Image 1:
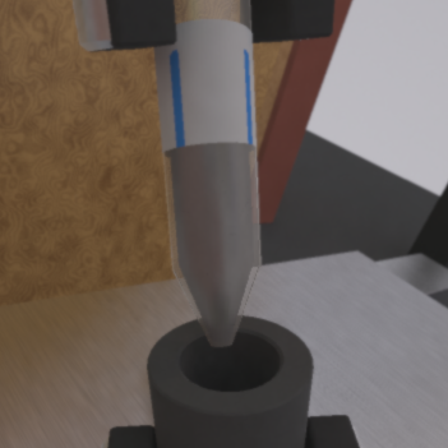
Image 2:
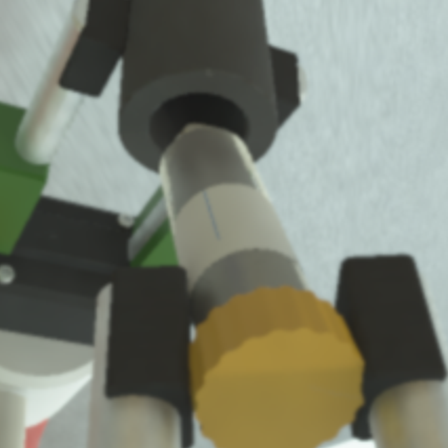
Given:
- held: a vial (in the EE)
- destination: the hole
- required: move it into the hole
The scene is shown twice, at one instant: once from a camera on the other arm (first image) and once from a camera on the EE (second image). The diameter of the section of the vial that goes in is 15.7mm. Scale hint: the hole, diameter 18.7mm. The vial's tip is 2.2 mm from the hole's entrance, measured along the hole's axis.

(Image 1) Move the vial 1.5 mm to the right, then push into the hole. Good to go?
No. Swing the vial's tail end 3 degrees to the right and 21 degrees nearer to the camera, pivoting on its tip. Then make that move, and push it straight in.
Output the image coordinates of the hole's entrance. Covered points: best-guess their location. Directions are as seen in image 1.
[229, 356]
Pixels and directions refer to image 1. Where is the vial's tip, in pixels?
[221, 344]
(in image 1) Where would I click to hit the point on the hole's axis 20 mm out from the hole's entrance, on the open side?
[228, 256]
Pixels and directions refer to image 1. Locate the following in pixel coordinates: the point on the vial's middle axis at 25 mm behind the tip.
[212, 203]
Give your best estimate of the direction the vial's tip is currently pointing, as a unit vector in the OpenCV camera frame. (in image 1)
[0.07, 0.97, 0.23]
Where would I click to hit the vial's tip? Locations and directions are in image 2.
[193, 133]
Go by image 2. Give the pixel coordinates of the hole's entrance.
[198, 130]
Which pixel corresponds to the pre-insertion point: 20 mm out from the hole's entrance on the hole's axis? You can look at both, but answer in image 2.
[200, 213]
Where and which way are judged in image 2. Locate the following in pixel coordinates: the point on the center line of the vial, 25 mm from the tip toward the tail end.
[216, 201]
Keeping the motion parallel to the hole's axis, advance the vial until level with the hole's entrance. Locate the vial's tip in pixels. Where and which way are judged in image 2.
[193, 124]
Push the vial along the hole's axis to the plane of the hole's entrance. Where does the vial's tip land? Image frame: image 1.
[221, 353]
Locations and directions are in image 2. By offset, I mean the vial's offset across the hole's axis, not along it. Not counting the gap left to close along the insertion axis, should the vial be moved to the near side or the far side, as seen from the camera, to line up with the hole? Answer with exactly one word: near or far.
far
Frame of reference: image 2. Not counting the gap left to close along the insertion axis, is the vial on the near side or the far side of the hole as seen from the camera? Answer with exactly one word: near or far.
near
